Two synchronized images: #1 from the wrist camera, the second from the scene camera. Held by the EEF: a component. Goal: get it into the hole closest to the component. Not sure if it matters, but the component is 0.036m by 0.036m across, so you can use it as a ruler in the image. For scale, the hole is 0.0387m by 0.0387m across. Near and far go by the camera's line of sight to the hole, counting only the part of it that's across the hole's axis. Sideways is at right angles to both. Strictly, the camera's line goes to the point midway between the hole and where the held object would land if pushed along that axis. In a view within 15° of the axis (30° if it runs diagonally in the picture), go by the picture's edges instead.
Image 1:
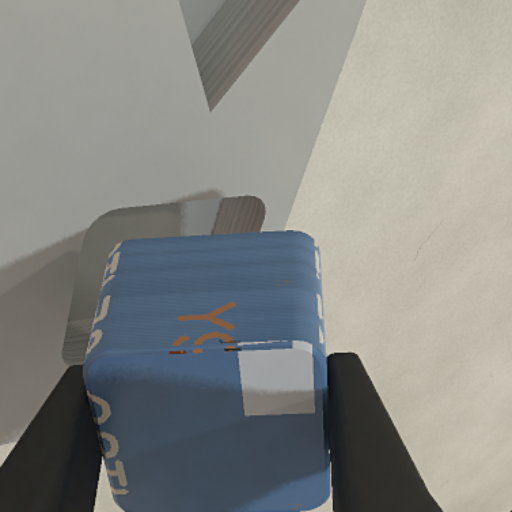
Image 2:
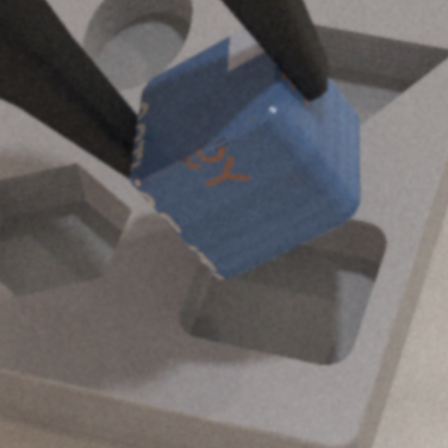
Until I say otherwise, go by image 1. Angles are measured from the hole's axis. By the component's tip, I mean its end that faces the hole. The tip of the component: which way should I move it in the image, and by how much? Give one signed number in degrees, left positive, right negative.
23°
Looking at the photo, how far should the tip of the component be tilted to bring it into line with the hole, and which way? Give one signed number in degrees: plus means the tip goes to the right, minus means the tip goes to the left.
-23°
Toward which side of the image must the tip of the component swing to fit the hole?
Left
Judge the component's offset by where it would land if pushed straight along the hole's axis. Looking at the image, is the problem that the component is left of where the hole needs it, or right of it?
It's right of it.
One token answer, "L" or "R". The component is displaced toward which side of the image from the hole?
R
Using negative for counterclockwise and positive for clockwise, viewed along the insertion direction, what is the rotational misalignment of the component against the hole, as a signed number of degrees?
-19°
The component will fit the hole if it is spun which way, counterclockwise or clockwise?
clockwise
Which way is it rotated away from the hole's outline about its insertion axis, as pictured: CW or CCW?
CCW
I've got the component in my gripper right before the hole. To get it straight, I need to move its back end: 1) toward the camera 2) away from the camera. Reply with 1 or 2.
2
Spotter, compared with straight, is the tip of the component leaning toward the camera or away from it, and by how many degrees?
Away from the camera, 24°
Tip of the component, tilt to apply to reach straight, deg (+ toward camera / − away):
24°
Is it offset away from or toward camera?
Toward
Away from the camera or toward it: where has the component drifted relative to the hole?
Toward it
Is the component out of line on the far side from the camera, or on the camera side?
On the camera side, 5.9 mm.
